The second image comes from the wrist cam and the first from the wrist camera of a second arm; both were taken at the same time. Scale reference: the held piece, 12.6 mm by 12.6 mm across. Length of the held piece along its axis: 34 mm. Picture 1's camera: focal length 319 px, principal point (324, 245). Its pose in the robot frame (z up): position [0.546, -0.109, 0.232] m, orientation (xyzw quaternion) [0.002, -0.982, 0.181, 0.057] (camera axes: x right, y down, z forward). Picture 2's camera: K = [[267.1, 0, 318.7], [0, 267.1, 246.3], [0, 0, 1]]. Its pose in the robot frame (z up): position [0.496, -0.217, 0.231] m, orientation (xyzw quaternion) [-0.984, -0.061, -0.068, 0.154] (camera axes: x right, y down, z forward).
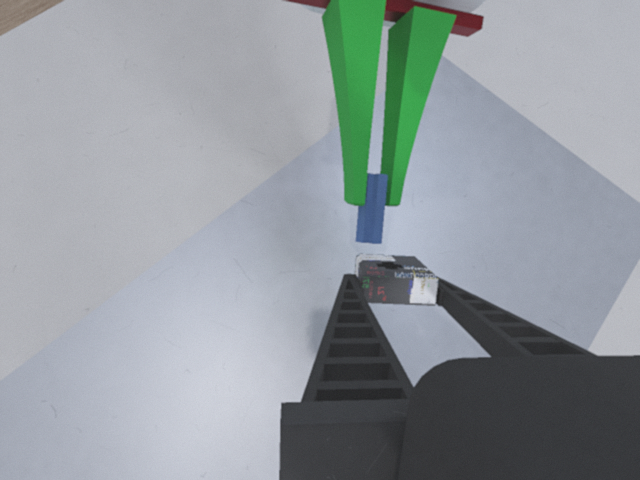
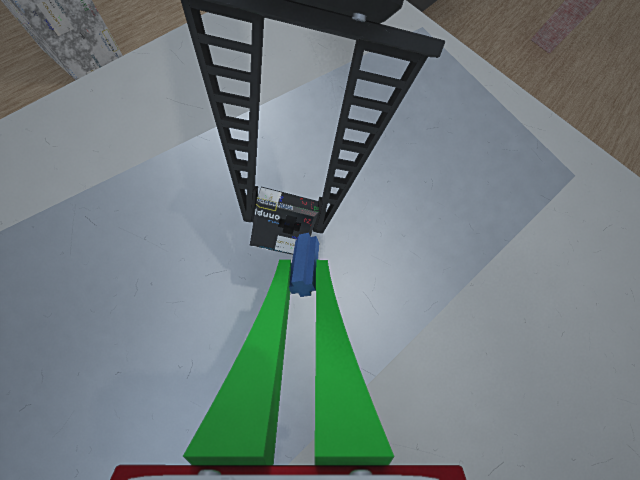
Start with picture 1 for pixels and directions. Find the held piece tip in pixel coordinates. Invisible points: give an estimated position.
(368, 242)
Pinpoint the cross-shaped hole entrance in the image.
(389, 265)
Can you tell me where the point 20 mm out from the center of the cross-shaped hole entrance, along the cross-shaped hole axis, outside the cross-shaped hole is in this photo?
(393, 226)
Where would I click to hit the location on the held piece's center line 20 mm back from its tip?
(372, 202)
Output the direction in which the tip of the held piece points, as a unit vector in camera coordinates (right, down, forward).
[-0.07, 0.99, 0.10]
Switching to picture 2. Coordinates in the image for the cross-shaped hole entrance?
(289, 225)
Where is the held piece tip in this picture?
(307, 241)
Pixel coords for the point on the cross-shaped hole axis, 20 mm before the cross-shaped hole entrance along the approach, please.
(286, 245)
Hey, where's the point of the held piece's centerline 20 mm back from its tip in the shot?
(304, 267)
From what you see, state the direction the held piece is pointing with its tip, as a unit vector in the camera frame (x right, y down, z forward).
[0.05, -0.70, 0.71]
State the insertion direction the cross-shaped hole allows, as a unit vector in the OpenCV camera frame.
[0.00, -0.62, 0.79]
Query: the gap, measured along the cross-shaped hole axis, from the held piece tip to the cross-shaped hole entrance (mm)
11
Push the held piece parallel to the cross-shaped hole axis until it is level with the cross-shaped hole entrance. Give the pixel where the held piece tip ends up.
(308, 230)
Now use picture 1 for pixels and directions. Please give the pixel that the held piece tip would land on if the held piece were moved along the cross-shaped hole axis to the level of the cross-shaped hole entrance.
(366, 264)
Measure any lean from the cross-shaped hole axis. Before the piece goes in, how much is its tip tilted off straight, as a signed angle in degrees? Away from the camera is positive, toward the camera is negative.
-7°
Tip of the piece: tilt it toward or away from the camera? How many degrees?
Away, 7°
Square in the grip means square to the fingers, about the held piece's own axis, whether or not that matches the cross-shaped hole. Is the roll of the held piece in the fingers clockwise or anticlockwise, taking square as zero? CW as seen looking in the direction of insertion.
Anticlockwise
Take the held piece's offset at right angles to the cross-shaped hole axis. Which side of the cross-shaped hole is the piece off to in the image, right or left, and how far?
Left, 11 mm
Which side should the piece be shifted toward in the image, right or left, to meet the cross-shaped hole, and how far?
Right, 11 mm
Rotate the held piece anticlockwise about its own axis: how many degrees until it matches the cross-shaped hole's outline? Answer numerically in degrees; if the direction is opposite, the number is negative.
-33
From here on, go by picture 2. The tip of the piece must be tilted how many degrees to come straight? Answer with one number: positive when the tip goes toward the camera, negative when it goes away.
-7°
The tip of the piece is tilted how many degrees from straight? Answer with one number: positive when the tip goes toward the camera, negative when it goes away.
+7°
